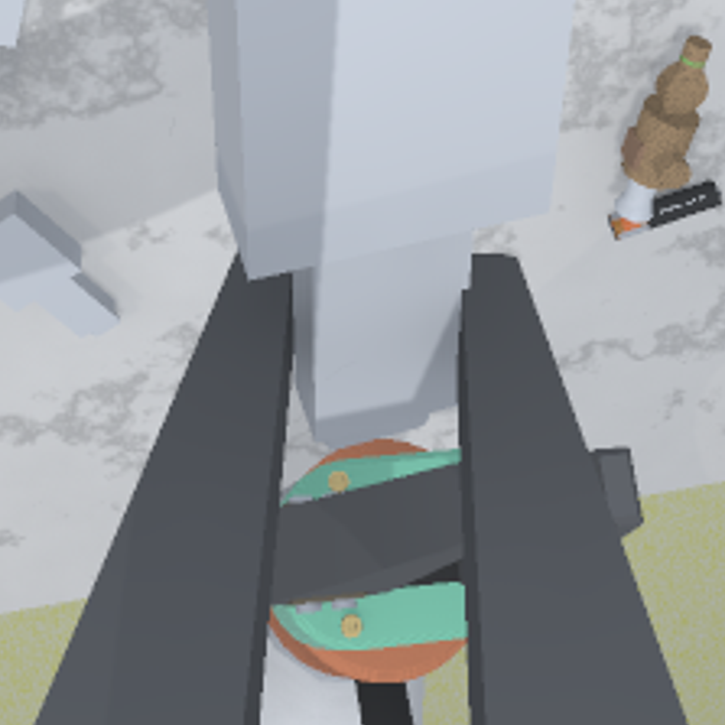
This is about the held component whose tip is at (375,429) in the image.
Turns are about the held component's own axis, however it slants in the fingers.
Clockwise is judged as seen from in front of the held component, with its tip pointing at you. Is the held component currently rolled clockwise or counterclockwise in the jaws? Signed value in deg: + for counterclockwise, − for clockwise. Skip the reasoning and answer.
-20

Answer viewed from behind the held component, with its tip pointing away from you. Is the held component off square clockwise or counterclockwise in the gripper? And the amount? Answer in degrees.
Counterclockwise, 20 degrees

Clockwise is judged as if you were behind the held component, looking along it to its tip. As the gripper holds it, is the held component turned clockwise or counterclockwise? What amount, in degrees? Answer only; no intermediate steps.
Counterclockwise, 20 degrees
